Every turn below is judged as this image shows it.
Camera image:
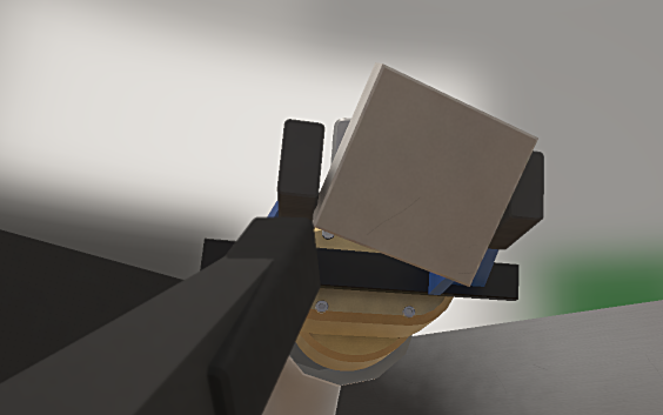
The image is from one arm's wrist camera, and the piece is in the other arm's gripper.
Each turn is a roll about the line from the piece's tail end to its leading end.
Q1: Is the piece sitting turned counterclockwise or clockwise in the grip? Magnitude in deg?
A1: clockwise, 17°
